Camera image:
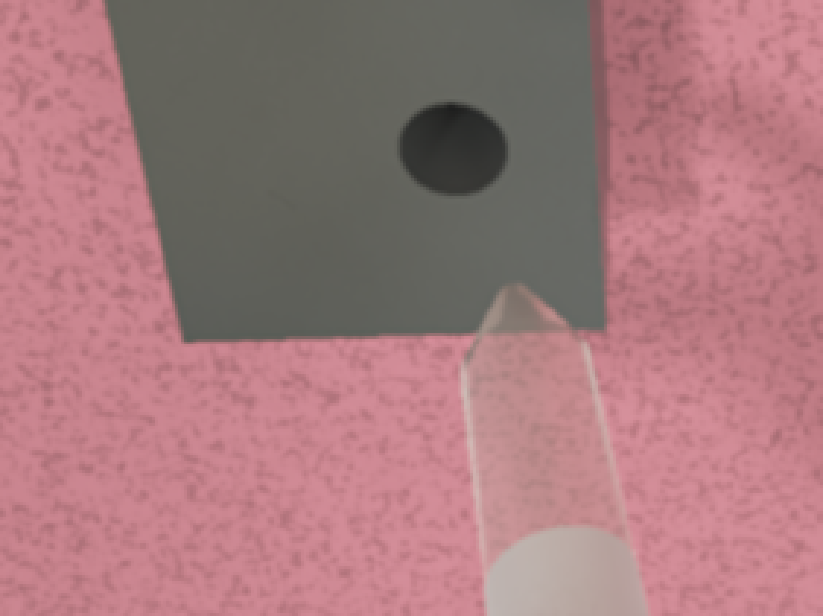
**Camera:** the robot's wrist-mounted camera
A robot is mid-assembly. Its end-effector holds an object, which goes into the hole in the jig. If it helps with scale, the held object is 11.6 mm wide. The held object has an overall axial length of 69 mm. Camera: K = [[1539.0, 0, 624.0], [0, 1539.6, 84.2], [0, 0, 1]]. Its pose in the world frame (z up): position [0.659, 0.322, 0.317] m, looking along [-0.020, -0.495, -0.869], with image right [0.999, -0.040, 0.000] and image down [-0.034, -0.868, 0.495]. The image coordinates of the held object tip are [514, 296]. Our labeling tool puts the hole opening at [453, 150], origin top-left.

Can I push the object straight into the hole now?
No. Tilt the object's back end 10° left, pivoting on its tip. Move the object 8.3 mm left and 4.9 mm away from the camera. Then guide it straight in.

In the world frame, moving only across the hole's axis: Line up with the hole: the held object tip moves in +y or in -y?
-y

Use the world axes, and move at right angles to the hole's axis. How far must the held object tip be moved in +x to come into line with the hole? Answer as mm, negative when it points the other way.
-9.2

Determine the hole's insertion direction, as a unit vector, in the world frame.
[0.00, 0.00, -1.00]

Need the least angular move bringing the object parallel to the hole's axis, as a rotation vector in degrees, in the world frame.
[-2, -9, 0]

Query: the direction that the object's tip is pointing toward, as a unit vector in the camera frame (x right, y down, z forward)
[-0.17, -0.51, 0.85]

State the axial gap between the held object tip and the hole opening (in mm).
31.6 mm

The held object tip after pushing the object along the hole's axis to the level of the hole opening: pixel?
[531, 123]

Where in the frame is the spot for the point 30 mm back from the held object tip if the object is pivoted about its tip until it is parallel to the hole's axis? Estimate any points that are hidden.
[490, 533]

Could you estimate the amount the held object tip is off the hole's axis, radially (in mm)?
9.7 mm
